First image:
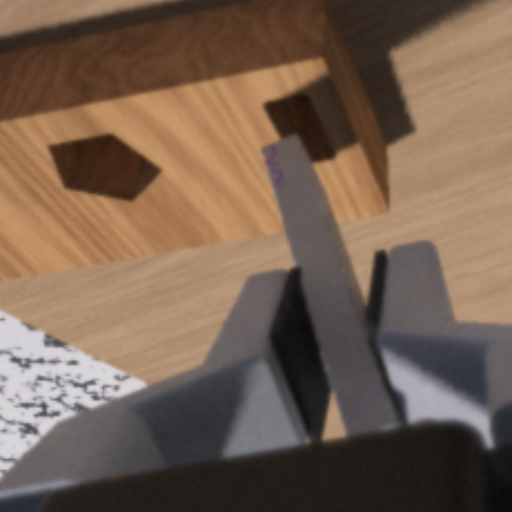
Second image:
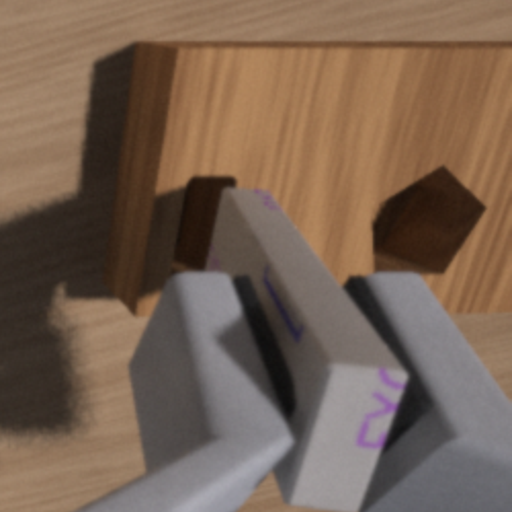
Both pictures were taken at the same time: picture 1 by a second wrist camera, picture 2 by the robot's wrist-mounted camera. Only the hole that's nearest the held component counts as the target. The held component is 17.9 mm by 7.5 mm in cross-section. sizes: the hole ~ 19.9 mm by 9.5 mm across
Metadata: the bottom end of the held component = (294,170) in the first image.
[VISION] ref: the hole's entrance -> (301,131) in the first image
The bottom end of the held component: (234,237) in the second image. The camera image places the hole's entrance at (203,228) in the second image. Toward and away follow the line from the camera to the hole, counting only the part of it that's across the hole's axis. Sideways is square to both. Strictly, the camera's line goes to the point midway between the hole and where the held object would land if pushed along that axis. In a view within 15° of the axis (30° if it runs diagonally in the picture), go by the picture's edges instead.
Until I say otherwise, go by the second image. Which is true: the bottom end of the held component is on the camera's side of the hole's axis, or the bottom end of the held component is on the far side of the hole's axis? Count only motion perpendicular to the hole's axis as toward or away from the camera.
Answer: far side
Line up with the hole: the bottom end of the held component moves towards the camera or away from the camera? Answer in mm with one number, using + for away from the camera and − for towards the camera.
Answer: -1
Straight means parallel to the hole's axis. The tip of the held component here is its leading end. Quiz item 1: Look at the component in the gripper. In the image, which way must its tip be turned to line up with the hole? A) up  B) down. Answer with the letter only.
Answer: B
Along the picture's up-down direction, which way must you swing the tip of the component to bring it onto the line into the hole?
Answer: Downward
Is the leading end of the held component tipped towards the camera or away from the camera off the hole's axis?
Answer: away
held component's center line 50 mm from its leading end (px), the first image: (362,379)
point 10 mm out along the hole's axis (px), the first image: (299,170)
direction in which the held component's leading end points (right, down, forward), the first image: [-0.33, -0.72, 0.62]
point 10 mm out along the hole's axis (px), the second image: (228,244)
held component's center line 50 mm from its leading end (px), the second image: (307,376)
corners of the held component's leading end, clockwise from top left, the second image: (225,189), (265,192), (243,283), (205,280)
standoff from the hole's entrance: 9 mm
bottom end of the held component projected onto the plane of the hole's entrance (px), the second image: (212,223)
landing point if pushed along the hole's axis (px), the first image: (295,136)
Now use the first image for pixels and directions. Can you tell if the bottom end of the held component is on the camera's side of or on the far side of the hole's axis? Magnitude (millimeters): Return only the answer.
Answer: far side, 1 mm
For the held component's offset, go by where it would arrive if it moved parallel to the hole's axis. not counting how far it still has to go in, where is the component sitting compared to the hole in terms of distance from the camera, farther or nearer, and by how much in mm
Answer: farther, 1 mm
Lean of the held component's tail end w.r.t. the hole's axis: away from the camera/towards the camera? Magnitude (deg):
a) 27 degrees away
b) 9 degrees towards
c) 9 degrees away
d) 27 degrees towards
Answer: b
